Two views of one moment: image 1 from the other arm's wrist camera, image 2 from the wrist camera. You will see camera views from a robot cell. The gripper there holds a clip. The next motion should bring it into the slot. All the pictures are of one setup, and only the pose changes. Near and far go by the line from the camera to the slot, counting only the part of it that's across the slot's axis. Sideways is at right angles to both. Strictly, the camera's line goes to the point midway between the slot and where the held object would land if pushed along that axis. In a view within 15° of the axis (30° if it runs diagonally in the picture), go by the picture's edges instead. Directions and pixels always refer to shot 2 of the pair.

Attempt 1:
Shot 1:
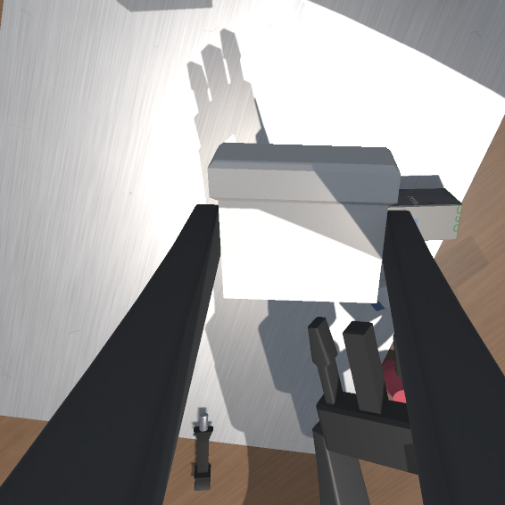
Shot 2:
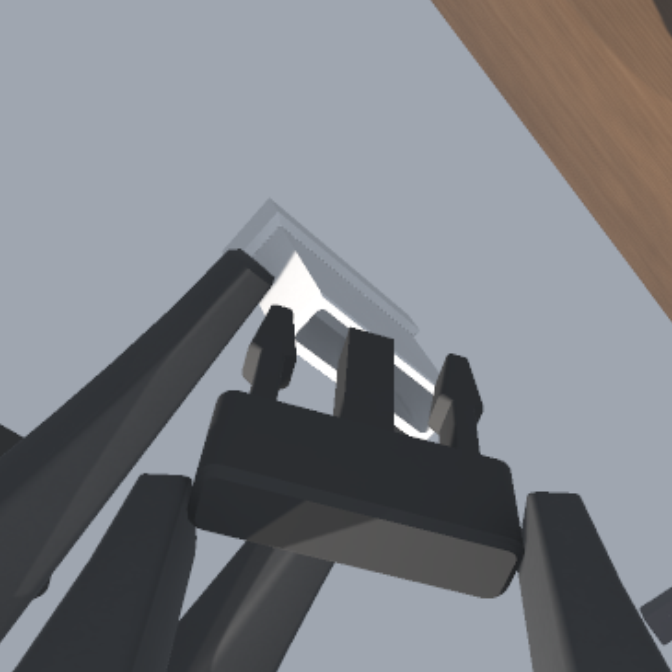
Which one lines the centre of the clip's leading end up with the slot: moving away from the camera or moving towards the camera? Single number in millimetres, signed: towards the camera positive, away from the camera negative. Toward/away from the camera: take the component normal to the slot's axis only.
-16.5

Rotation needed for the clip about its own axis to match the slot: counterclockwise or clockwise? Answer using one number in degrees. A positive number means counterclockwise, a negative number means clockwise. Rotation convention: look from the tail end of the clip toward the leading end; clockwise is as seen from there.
-29
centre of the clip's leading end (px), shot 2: (365, 349)
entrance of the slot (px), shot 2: (375, 375)

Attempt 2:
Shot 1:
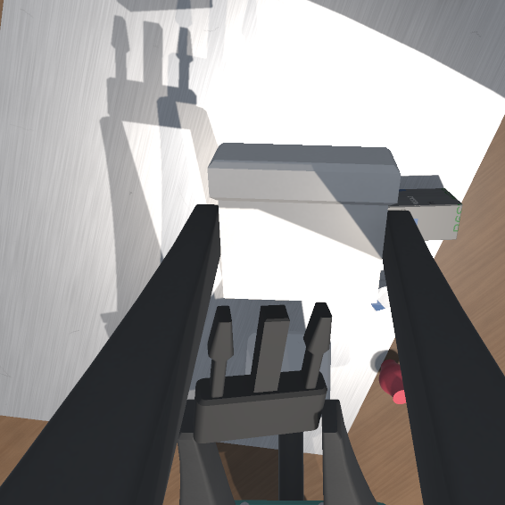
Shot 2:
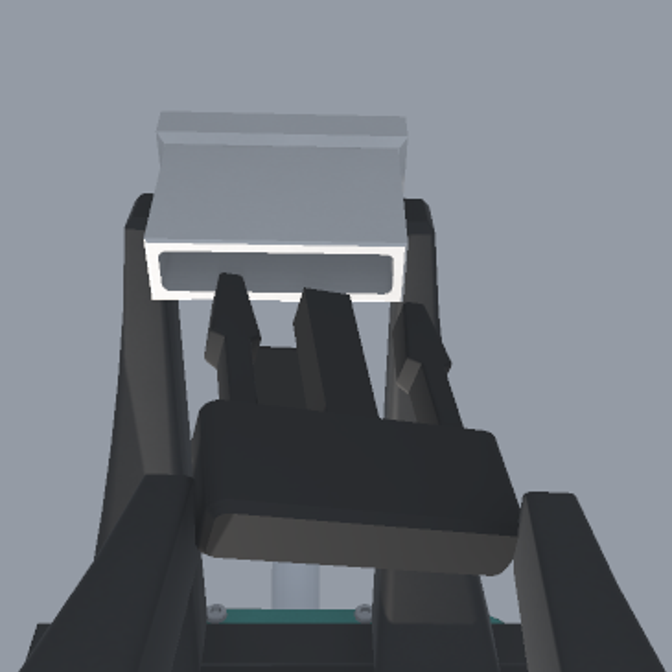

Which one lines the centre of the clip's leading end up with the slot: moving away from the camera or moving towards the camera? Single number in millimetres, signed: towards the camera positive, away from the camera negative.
0.1

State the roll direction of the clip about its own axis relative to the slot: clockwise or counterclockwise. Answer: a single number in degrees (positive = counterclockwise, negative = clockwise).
-15
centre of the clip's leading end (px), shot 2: (320, 306)
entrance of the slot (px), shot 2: (277, 273)

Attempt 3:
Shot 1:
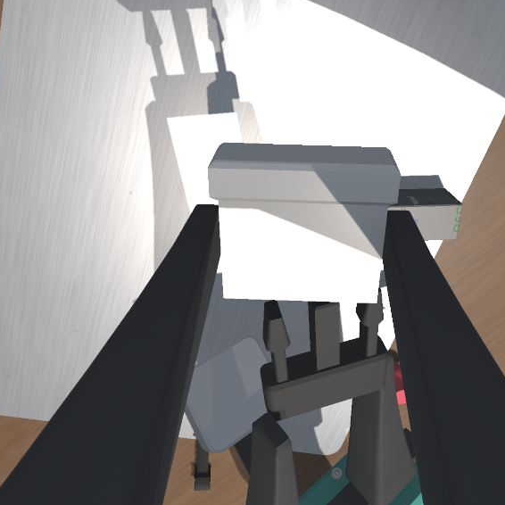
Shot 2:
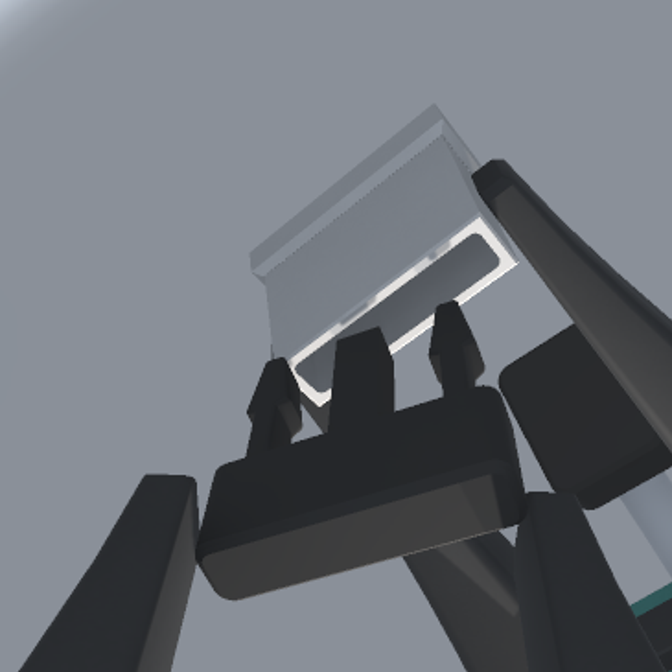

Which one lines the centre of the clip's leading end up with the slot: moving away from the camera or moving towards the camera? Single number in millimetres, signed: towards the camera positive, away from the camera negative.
2.5

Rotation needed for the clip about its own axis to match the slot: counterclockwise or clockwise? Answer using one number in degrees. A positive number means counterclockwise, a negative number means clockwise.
17
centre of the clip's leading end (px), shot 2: (365, 349)
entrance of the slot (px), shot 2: (394, 316)
